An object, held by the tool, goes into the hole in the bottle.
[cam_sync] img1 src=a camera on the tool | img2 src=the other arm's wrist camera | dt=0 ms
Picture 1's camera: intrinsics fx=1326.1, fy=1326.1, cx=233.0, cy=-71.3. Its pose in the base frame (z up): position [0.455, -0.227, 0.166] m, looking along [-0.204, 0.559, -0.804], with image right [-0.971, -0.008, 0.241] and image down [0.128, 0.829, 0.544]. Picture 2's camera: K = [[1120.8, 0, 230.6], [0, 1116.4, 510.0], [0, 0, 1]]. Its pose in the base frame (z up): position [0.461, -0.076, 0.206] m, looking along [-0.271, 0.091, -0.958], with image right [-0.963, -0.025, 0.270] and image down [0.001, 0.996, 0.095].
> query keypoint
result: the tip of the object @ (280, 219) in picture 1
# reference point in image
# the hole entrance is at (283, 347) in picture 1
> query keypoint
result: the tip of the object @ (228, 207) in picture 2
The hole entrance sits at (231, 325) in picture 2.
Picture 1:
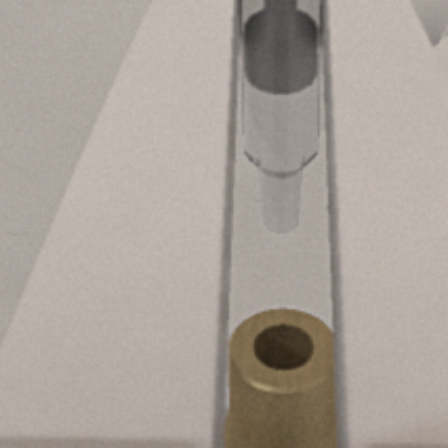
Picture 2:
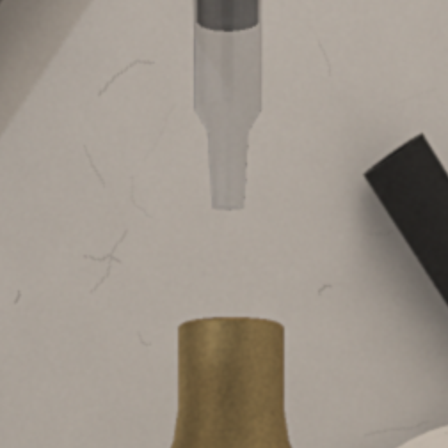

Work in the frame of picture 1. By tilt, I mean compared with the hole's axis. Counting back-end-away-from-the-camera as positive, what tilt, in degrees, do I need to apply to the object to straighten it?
6.2 degrees

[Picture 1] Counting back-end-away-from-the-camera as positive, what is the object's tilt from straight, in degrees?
-6.2 degrees

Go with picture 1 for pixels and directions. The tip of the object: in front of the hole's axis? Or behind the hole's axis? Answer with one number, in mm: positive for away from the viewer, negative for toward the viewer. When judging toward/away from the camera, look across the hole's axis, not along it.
+5

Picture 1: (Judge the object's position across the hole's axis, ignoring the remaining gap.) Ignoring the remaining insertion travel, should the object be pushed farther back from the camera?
No.

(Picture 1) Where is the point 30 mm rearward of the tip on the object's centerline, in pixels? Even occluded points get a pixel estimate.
(280, 34)

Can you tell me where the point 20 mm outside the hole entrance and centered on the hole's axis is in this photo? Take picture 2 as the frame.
(231, 176)

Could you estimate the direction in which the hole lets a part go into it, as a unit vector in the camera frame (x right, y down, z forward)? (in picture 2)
[0.00, 1.00, 0.00]

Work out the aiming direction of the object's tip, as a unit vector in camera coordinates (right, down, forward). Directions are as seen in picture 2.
[0.00, 0.99, 0.11]

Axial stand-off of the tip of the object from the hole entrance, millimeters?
17 mm

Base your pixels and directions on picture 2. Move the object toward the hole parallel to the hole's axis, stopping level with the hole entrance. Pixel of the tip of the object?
(228, 330)

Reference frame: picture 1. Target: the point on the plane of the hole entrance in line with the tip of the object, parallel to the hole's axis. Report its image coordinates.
(280, 319)

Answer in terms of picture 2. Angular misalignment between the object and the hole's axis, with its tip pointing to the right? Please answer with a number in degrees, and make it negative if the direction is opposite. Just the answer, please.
+0.1

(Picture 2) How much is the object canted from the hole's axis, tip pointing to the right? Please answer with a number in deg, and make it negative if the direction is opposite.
+0.1
